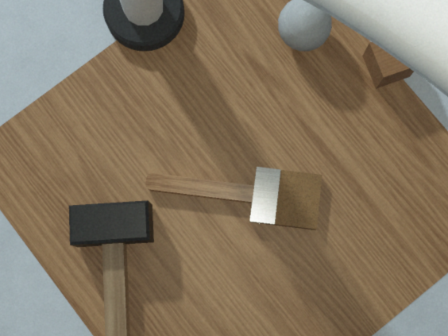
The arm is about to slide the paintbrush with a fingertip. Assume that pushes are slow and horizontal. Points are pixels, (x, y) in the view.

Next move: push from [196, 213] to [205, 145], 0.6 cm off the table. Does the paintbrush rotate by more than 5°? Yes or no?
Yes
